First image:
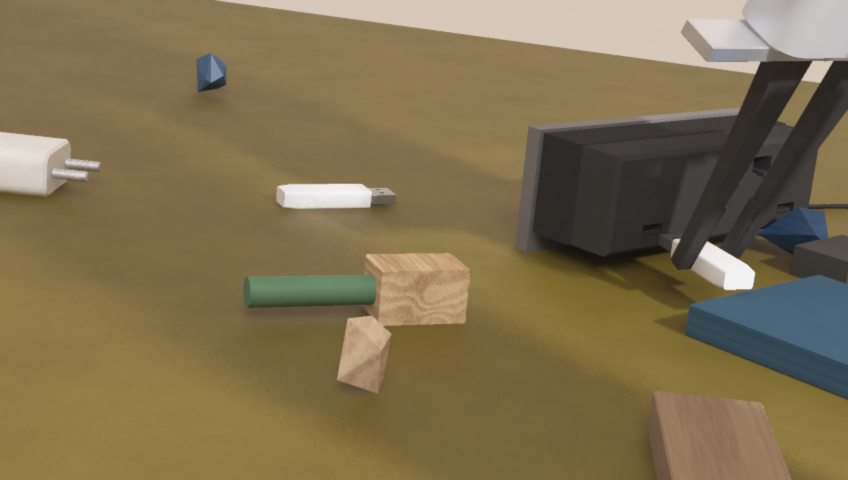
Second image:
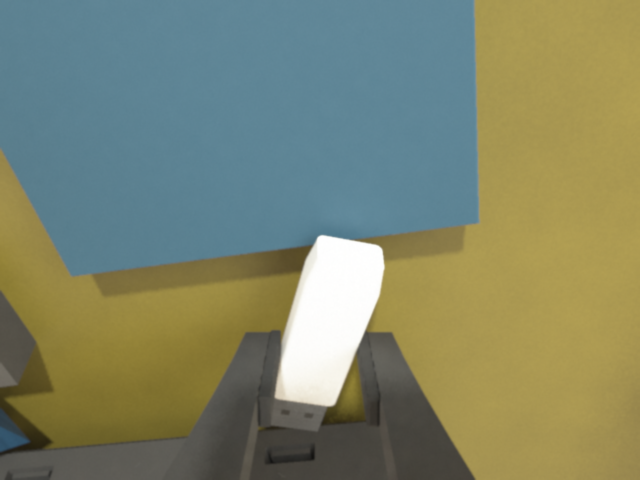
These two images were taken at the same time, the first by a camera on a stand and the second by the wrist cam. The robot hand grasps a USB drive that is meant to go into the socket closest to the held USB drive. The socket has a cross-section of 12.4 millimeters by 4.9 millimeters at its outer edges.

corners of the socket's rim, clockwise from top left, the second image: (265, 446), (315, 442), (315, 460), (264, 464)
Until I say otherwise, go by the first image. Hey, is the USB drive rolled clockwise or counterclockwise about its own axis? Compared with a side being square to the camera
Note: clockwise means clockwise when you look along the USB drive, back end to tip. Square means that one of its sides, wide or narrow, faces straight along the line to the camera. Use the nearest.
counterclockwise
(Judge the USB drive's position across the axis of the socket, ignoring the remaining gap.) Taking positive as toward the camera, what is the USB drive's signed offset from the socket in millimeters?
+2.7 mm
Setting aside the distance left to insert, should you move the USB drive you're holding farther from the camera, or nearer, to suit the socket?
Farther
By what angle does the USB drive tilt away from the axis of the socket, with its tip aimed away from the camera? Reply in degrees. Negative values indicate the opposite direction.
21
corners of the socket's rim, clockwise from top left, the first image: (643, 225), (663, 222), (661, 233), (641, 237)
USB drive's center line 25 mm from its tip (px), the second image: (316, 349)
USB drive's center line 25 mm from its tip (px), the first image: (703, 258)
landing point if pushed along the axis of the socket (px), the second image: (301, 452)
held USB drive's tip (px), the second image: (292, 420)
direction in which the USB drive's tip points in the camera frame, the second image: [-0.23, 0.76, 0.61]
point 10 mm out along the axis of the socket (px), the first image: (671, 236)
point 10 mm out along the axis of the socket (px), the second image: (282, 429)
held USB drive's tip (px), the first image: (672, 239)
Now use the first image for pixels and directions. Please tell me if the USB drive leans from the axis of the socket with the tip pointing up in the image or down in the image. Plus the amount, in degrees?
7° up
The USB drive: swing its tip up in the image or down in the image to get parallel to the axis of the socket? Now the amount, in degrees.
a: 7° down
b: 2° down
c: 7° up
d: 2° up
a
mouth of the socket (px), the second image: (289, 453)
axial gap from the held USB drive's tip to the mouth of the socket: 13.1 mm
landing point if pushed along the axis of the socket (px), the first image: (647, 230)
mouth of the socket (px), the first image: (652, 229)
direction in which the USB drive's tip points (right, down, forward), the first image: [-0.32, -0.29, 0.90]
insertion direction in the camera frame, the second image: [0.15, 0.77, 0.62]
